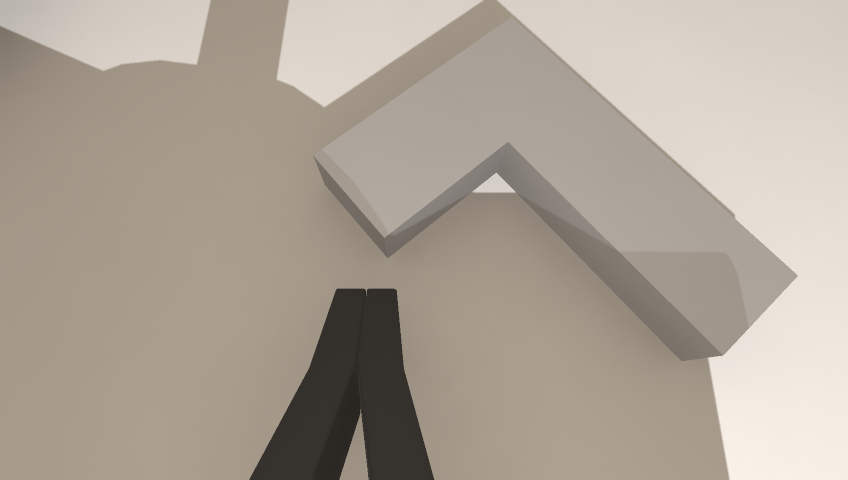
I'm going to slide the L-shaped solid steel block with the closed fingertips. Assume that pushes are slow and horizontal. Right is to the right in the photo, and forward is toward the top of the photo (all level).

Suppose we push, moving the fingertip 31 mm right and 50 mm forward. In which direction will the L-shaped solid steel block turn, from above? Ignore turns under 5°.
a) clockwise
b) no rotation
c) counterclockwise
a

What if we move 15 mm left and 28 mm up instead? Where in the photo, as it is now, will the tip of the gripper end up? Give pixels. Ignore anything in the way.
[262, 285]
